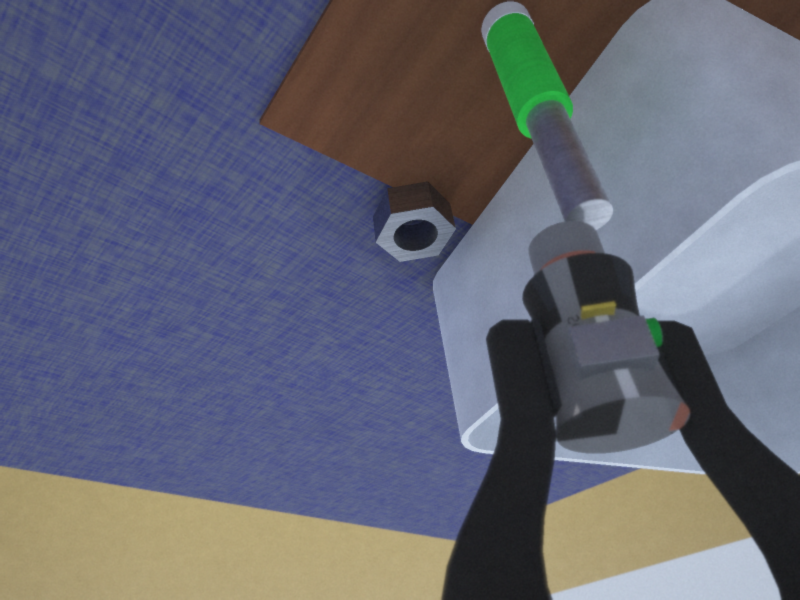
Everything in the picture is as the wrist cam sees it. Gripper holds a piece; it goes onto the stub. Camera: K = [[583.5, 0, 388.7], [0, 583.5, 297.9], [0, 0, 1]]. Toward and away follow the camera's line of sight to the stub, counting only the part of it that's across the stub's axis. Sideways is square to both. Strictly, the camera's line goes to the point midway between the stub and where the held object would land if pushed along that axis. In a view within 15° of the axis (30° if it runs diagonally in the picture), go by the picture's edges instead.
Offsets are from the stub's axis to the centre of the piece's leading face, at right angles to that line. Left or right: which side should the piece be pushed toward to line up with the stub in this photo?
right

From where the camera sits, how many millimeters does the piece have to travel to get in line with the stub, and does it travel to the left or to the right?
6.8 mm, to the right

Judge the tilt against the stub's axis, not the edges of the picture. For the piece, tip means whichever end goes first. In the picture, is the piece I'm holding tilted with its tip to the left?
No

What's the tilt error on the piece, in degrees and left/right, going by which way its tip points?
2.3° right

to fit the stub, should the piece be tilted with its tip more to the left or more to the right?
left

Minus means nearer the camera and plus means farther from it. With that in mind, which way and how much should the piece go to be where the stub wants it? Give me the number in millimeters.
-1.4 mm

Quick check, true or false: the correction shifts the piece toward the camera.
True
